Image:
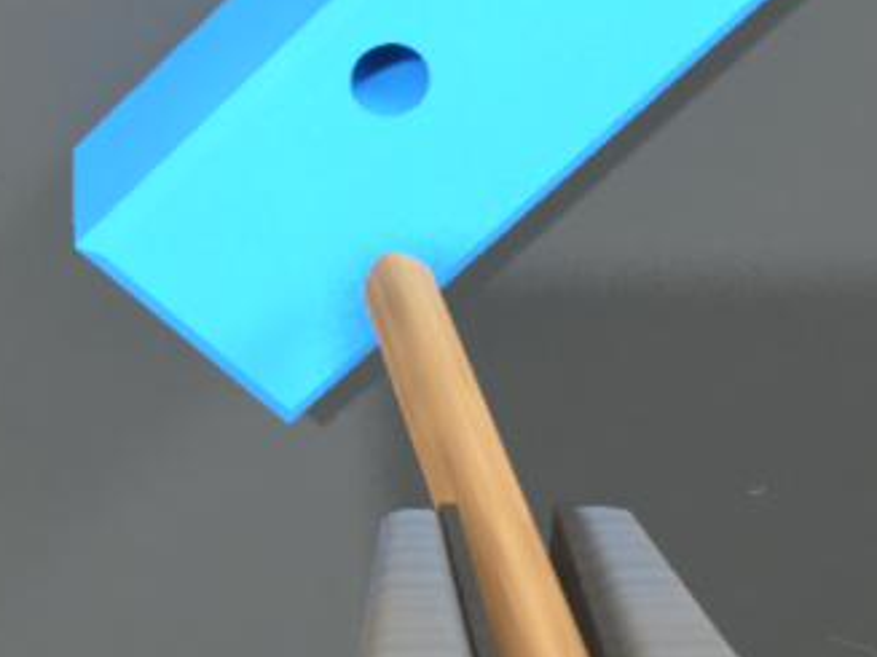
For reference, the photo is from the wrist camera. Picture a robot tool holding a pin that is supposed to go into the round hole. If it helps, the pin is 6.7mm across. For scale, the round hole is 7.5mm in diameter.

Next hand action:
Tilt the pin's tail end 3° left, pivoting on its tip. Shift the pin 4.6 mm right and 15.2 mm toward the camera. Then slide it straight in.
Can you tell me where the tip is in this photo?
(391, 268)
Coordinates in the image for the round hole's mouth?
(389, 80)
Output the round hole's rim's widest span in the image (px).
81 px
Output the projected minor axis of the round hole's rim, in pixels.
73 px
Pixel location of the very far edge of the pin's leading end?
(395, 285)
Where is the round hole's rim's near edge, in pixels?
(379, 44)
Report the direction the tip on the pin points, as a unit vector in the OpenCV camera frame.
[-0.06, -0.42, 0.91]
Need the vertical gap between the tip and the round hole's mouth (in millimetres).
7.3 mm
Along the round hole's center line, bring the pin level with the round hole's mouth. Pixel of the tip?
(381, 233)
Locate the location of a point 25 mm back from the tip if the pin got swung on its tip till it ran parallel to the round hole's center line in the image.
(427, 407)
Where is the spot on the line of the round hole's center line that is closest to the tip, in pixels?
(399, 112)
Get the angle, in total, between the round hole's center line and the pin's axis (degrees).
3°
